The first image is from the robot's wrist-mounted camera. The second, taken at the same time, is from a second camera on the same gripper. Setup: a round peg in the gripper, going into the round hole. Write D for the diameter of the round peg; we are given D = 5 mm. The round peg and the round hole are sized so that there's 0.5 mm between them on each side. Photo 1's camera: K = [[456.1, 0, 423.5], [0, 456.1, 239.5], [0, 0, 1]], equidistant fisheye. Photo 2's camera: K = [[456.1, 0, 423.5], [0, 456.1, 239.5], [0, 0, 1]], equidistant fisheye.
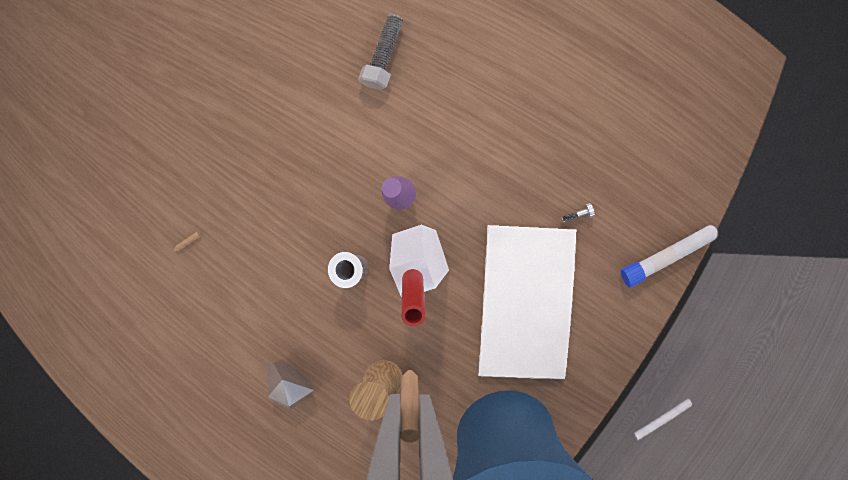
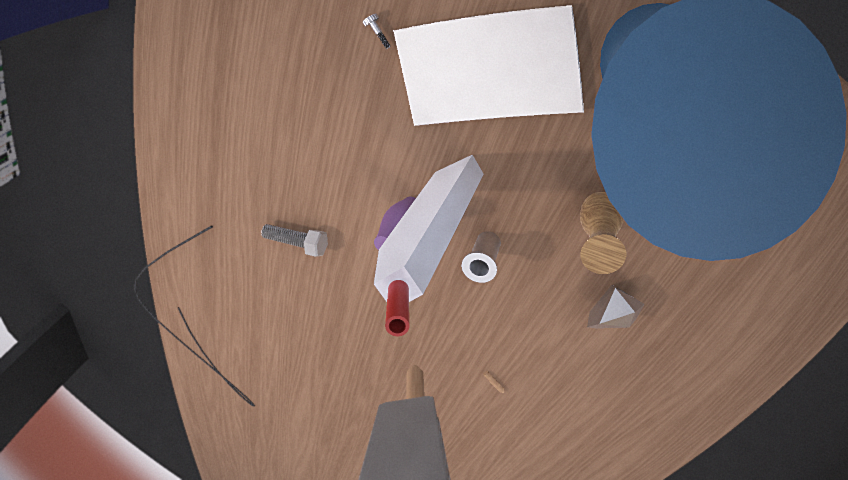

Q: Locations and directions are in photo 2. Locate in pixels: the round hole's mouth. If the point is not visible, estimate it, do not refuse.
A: (397,326)
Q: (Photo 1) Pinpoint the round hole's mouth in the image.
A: (413,316)
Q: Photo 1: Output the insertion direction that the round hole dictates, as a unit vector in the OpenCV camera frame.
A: [-0.03, -0.37, 0.93]
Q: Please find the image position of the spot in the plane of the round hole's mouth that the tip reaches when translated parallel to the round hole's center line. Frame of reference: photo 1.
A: (409,329)
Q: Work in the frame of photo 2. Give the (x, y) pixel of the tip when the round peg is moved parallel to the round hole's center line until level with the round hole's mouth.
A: (413,326)
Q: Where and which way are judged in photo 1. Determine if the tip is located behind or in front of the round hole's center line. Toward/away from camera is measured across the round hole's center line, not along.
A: Behind
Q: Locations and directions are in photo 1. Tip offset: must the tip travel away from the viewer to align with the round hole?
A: No
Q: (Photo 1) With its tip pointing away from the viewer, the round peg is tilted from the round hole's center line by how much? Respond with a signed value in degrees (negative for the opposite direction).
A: 1
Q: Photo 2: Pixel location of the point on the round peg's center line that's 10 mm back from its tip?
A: (415,388)
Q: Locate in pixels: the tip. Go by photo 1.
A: (409,372)
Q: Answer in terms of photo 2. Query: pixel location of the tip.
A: (415,367)
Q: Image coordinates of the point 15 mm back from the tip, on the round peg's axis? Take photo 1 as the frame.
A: (409,405)
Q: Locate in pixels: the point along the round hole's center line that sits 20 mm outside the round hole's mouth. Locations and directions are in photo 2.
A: (396,359)
